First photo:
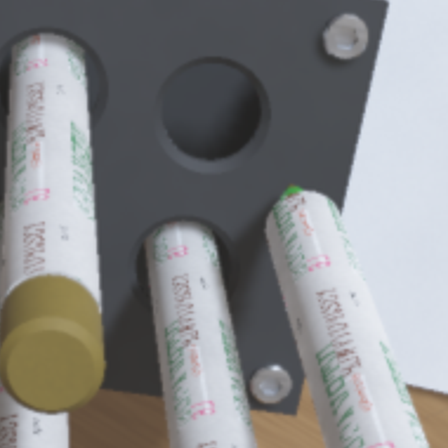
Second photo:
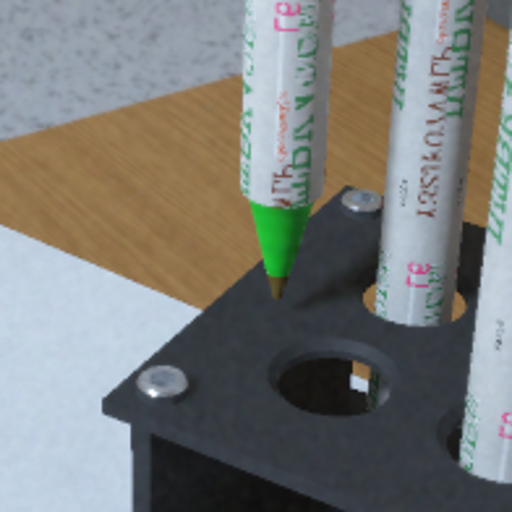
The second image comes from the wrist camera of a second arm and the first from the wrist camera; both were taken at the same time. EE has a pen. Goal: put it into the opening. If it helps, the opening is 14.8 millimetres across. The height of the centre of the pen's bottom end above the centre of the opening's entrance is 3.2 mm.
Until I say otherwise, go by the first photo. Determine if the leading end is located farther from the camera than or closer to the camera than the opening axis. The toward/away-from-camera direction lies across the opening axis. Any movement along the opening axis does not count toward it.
Farther
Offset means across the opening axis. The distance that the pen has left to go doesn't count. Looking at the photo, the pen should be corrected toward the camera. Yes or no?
Yes
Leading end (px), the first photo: (290, 187)
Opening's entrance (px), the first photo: (212, 116)
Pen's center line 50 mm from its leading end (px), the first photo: (334, 320)
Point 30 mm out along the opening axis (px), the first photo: (228, 185)
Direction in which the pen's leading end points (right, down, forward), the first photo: [-0.11, -0.54, 0.83]
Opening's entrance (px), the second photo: (334, 375)
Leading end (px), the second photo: (277, 297)
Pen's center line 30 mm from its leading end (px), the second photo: (286, 98)
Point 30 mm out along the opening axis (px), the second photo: (348, 173)
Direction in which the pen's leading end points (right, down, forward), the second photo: [-0.03, 0.86, 0.51]
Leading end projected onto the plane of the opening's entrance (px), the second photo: (276, 317)
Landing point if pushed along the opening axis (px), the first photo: (288, 180)
